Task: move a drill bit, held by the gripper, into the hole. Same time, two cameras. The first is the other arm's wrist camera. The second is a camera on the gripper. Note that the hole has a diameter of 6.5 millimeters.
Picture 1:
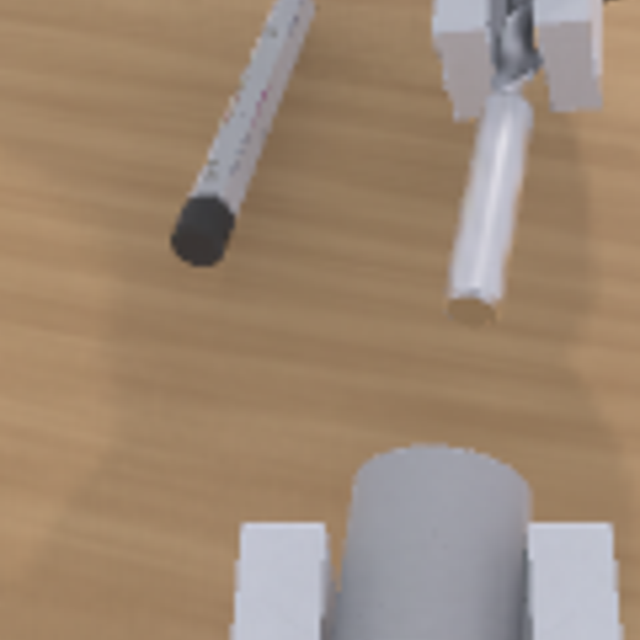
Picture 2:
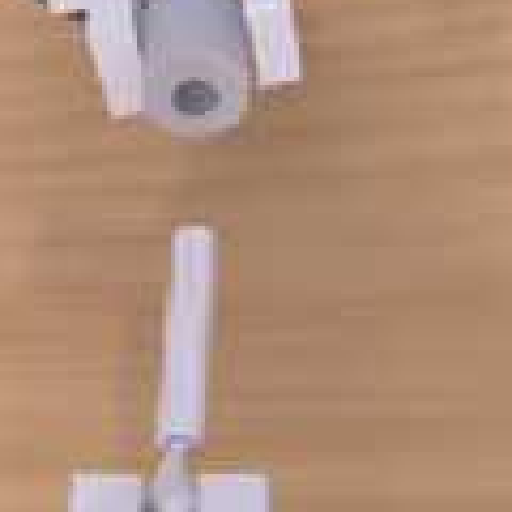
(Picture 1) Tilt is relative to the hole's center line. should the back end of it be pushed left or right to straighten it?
left

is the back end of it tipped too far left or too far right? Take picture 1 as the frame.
right

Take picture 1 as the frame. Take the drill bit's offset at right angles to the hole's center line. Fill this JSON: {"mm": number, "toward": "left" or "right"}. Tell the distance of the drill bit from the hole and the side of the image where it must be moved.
{"mm": 0.9, "toward": "left"}

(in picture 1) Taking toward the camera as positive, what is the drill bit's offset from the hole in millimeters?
-3.8 mm

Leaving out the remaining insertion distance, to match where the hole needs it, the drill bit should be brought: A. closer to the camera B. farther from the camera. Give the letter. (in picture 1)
A
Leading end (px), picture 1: [471, 311]
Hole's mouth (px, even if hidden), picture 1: [442, 488]
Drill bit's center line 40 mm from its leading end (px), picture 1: [518, 51]
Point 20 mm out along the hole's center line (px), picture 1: [462, 303]
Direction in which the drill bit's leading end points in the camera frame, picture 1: [-0.17, 0.73, -0.66]
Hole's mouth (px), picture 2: [195, 97]
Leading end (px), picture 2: [196, 238]
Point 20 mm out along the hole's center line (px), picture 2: [196, 205]
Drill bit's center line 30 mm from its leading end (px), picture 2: [179, 457]
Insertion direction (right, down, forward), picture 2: [0.01, -0.74, 0.67]
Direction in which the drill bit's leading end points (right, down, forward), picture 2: [0.07, -0.75, 0.65]
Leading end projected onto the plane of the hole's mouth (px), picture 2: [194, 119]
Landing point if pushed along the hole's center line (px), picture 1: [451, 509]

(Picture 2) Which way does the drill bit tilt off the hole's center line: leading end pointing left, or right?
Right

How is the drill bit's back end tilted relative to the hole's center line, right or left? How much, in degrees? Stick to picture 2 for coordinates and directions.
Left, 4°
